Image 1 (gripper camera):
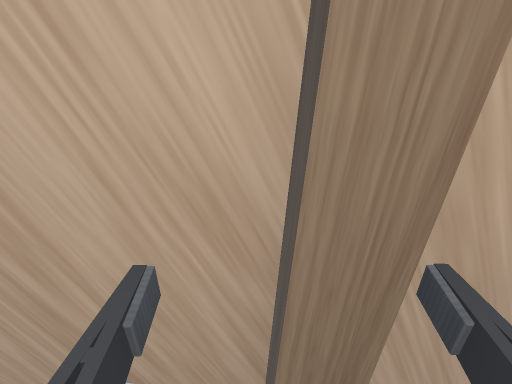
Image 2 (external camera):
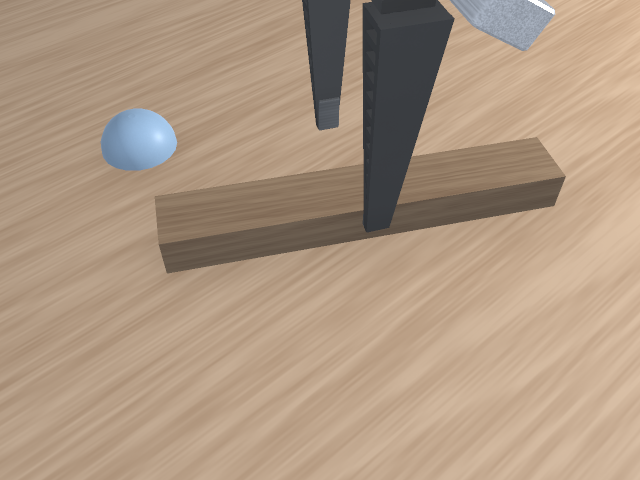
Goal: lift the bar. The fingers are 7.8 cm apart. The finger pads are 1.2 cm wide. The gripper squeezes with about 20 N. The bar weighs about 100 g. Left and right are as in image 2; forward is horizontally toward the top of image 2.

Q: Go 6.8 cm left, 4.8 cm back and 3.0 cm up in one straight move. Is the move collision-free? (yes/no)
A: yes
